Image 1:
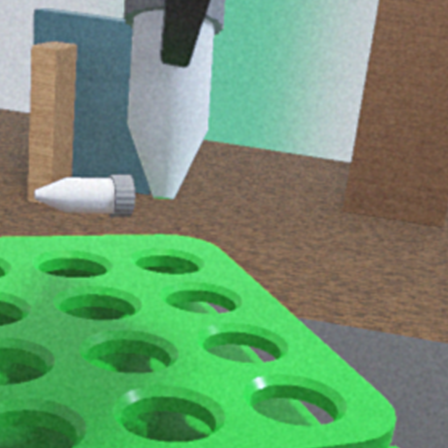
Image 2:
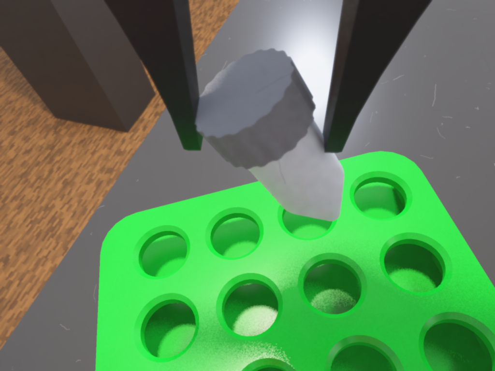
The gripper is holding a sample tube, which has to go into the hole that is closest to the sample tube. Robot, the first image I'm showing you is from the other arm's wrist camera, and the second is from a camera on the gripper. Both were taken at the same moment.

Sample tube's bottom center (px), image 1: (163, 198)
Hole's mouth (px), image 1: (129, 350)
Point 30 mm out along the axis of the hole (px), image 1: (137, 247)
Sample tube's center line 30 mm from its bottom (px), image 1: (170, 80)
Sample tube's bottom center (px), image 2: (332, 214)
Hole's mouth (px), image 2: (331, 283)
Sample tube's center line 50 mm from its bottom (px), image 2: (253, 108)
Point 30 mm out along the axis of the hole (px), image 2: (333, 250)
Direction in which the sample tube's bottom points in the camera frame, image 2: [0.51, 0.53, 0.68]
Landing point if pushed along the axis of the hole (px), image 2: (330, 270)
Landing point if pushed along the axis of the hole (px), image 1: (150, 350)
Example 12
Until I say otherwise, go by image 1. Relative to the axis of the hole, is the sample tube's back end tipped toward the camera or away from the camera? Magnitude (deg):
Away, 21.7°
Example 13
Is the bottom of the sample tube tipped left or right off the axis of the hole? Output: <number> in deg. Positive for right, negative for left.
1.1
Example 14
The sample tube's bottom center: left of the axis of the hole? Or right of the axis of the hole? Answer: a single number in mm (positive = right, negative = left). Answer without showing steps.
6
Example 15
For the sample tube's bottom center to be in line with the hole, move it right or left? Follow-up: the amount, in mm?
Left, 6 mm
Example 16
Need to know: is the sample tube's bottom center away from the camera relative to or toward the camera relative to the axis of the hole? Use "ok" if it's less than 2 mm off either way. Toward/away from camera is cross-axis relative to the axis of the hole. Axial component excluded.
ok
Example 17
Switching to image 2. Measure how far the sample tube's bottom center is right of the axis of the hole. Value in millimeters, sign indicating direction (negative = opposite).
-1
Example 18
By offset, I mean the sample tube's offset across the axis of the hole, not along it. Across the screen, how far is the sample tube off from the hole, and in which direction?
1 mm to the left
